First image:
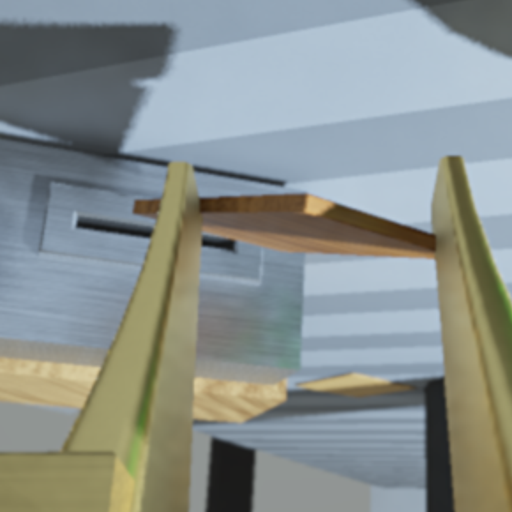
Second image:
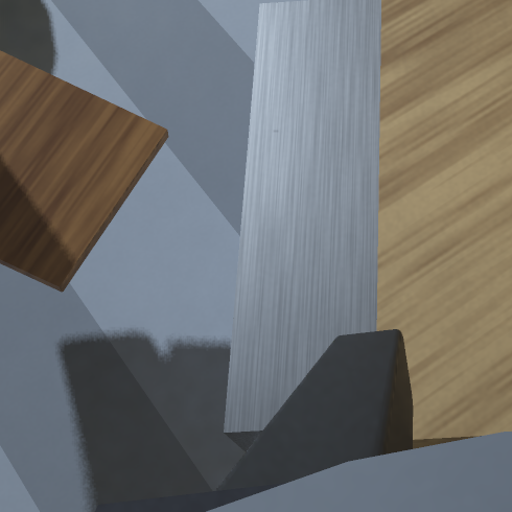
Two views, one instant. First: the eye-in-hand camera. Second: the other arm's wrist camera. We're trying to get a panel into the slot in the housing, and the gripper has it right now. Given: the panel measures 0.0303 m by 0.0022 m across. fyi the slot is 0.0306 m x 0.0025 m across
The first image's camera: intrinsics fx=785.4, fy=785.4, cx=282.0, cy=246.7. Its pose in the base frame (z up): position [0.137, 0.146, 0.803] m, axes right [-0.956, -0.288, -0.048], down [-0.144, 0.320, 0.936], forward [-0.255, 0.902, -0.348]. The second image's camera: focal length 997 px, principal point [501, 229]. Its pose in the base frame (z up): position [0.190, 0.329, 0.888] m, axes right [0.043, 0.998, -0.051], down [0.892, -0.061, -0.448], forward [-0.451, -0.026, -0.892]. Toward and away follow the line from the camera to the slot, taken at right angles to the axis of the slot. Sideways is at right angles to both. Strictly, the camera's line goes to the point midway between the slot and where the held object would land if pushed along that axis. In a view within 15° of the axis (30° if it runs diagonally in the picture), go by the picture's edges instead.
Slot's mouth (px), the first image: [158, 232]
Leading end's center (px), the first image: [213, 227]
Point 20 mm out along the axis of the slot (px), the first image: [175, 192]
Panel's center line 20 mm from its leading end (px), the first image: [290, 228]
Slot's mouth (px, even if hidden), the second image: [268, 254]
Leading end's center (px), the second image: [117, 208]
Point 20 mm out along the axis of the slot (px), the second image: [141, 262]
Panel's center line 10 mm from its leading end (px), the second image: [58, 180]
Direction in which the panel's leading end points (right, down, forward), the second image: [0.90, 0.43, 0.03]
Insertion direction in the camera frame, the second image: [1.00, -0.06, -0.03]
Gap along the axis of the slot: 22.2 mm
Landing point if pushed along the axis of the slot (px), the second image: [260, 199]
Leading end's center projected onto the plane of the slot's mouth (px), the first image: [188, 267]
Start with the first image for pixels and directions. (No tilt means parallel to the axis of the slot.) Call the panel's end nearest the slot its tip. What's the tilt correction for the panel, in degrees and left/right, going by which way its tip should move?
28.2° right
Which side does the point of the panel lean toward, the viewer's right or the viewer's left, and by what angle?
The viewer's left, 28.2°
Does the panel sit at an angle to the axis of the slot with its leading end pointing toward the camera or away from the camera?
Away
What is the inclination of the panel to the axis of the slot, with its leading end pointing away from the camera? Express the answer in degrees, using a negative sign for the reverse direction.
7.3
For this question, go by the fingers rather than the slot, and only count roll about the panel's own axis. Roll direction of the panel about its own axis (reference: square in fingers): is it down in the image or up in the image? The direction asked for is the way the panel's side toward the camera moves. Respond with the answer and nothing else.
Up
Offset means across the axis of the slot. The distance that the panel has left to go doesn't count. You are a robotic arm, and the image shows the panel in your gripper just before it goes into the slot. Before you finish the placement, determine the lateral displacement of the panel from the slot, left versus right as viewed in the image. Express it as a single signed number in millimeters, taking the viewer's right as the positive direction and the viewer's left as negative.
+8.2 mm
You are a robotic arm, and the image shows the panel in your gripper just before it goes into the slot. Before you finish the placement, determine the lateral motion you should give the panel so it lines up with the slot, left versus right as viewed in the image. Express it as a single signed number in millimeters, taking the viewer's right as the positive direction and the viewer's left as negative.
-8.2 mm
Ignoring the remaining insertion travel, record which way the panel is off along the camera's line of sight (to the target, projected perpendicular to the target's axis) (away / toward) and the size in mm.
Toward, 3.5 mm
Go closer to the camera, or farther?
Farther.
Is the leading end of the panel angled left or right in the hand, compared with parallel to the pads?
Left
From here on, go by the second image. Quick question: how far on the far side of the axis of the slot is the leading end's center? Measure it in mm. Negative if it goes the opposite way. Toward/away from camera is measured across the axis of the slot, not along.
-2.3
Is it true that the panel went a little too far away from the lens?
No
